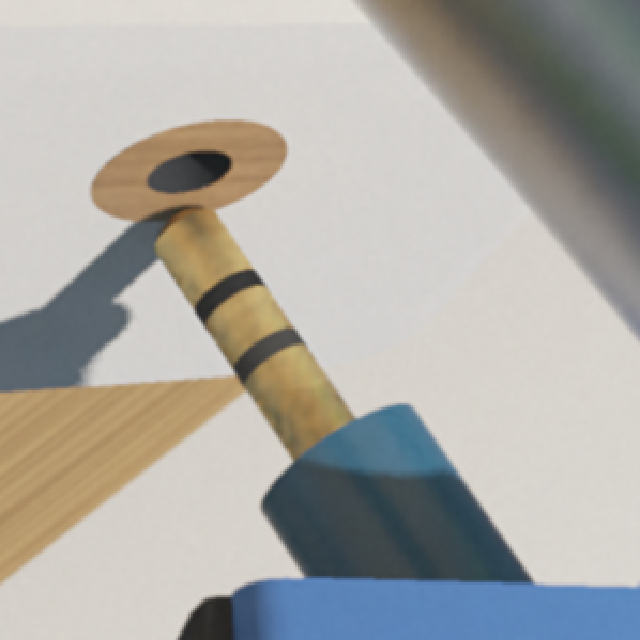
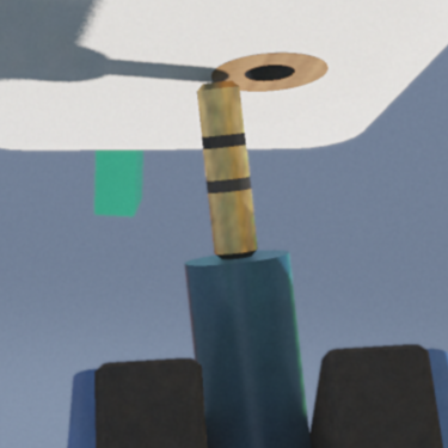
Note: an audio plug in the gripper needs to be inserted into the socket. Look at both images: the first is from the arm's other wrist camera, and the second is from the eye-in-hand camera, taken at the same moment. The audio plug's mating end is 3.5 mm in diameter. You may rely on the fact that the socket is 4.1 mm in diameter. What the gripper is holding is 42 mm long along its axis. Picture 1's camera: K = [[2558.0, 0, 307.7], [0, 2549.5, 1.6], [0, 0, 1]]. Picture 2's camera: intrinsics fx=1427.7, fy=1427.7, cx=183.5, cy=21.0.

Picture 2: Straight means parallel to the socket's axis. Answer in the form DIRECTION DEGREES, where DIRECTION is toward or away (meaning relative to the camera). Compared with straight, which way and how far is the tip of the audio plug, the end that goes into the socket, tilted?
toward 18

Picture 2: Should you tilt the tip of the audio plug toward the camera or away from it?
away

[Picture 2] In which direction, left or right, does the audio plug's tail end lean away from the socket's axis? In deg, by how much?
2° right

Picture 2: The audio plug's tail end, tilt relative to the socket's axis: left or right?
Right
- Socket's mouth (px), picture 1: [189, 171]
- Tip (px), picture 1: [180, 224]
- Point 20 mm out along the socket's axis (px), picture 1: [298, 575]
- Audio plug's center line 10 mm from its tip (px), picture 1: [291, 390]
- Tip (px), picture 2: [217, 82]
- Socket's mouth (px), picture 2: [269, 72]
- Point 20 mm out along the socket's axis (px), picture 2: [290, 323]
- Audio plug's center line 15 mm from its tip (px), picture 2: [238, 270]
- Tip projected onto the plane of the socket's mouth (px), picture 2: [217, 76]
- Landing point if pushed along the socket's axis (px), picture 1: [177, 214]
